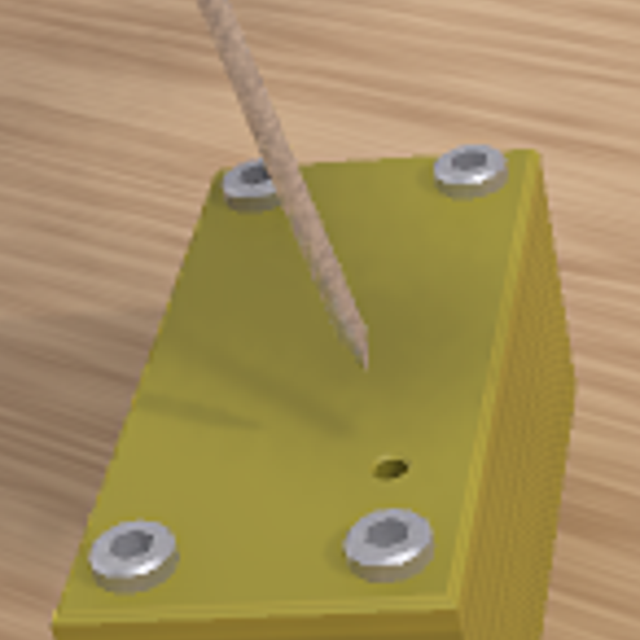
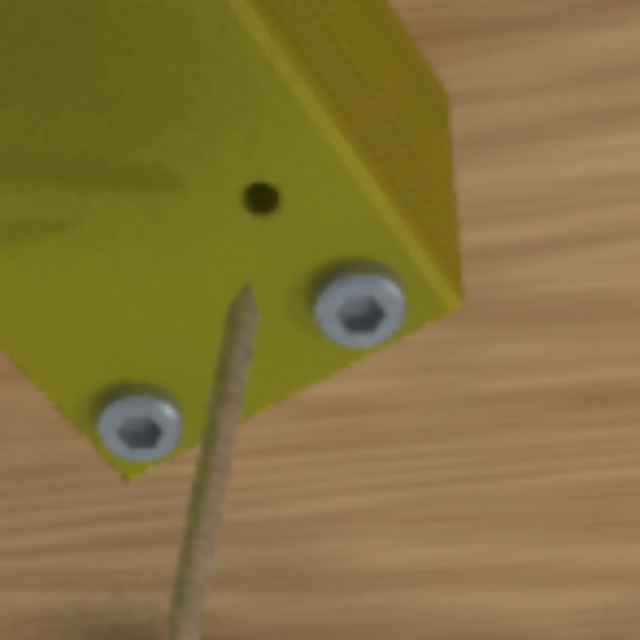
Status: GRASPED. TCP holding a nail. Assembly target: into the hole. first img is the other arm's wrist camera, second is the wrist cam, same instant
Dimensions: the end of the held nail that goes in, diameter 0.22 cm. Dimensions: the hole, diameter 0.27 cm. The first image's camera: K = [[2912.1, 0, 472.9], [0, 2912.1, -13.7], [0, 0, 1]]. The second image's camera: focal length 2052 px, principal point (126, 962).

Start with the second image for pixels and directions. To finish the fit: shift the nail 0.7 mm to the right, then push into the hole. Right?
Not yet. Tilt the nail's tail end 7.4° to the right and 6.6° toward the viewer, pivoting on its leading end. Then make that move, and slide it straight in.
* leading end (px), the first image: (366, 369)
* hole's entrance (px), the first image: (390, 466)
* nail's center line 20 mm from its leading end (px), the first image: (276, 153)
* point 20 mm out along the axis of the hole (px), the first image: (347, 248)
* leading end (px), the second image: (248, 281)
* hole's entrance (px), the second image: (260, 202)
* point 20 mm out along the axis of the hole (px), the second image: (258, 398)
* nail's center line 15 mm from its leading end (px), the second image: (215, 454)
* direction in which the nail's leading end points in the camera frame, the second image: [0.17, -0.88, 0.45]
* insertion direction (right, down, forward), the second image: [0.04, -0.83, 0.56]
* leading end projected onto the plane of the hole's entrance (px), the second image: (250, 199)
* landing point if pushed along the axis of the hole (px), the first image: (385, 462)
